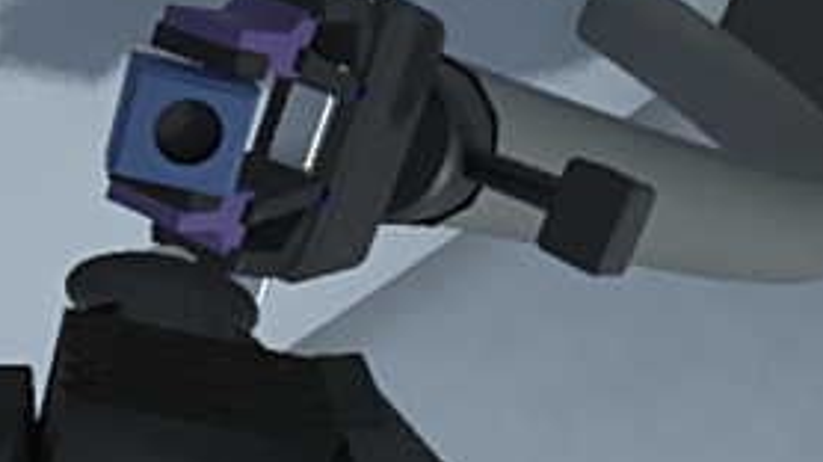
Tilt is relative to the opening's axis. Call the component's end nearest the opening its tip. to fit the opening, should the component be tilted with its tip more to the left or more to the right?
left
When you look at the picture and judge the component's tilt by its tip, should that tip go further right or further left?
The tip should go further left.
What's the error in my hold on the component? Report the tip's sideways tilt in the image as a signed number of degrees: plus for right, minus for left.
2°
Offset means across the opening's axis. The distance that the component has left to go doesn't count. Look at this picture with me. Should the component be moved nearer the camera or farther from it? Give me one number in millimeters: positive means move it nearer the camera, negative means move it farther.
+6.2 mm
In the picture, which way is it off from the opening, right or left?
left
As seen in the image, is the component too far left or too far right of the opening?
Too far left
